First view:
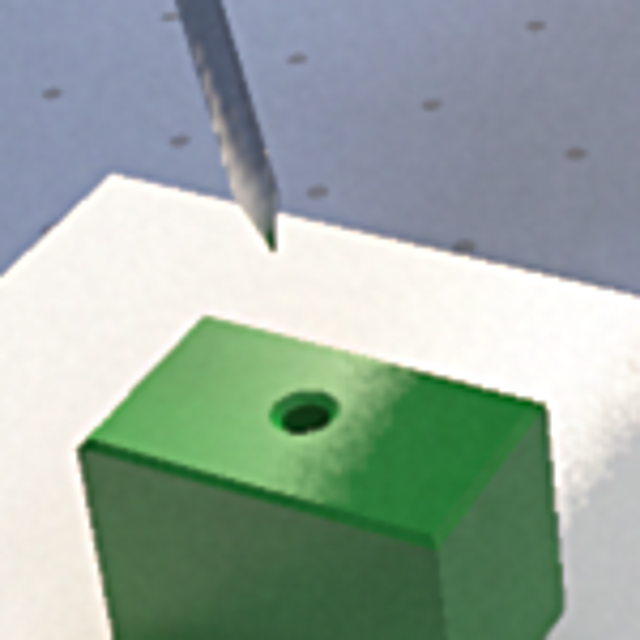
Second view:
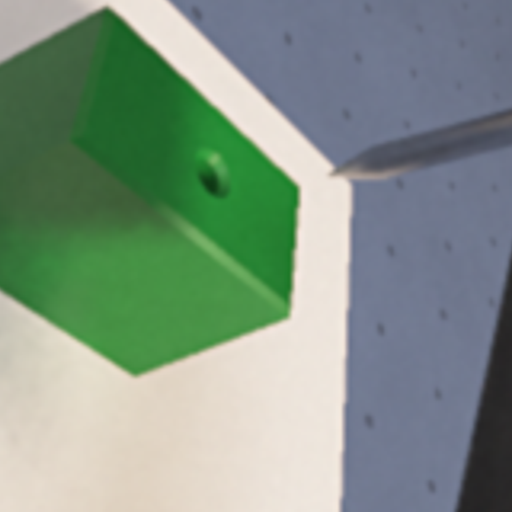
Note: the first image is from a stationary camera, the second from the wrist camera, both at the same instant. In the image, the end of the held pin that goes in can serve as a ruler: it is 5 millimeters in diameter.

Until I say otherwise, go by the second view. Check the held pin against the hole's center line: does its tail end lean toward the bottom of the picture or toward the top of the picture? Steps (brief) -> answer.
Leading end at [329, 175]
20 mm back along its center line: [461, 140]
If it were straight, that would be at [450, 122]
The difference has a component of 21.0 px toward the bottom of the picture
At about 7.3 px/mm, that's 21.0 / 7.3 = 2.9 mm
Its tail end leans asin(2.9 / 20) = 8° that way, so its leading end points toward the top of the picture
Final answer: down

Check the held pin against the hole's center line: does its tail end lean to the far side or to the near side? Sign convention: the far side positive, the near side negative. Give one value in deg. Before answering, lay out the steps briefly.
If it were straight, the held pin would be seen about 64° from end-on
It's seen about 70° from end-on
Its tail end leans 70 - 64 = 6° to the far side, so its leading end points to the near side
Final answer: +6

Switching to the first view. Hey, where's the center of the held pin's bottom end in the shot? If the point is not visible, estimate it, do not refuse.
[274, 251]

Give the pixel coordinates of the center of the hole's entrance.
[304, 411]

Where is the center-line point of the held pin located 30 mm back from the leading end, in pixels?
[203, 17]

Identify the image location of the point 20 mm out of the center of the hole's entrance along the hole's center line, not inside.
[284, 269]

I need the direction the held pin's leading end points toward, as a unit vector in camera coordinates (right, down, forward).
[0.21, 0.90, 0.39]

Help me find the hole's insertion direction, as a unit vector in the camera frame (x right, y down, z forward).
[0.05, 0.88, 0.48]

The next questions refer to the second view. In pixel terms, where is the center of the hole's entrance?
[213, 173]

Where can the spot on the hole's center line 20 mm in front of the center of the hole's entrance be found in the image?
[324, 123]

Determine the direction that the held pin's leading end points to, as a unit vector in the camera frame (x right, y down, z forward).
[-0.94, 0.24, 0.24]

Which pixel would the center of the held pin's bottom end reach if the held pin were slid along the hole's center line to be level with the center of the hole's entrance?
[230, 217]

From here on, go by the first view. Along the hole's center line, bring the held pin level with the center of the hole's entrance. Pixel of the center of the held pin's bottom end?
[291, 376]
